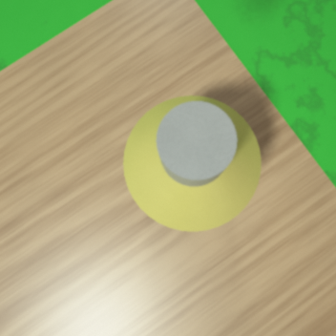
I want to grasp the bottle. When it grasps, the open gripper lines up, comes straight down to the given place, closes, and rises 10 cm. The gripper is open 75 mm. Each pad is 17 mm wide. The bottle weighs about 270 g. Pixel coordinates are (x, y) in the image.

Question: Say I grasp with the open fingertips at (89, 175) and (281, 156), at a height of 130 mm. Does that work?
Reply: Yes
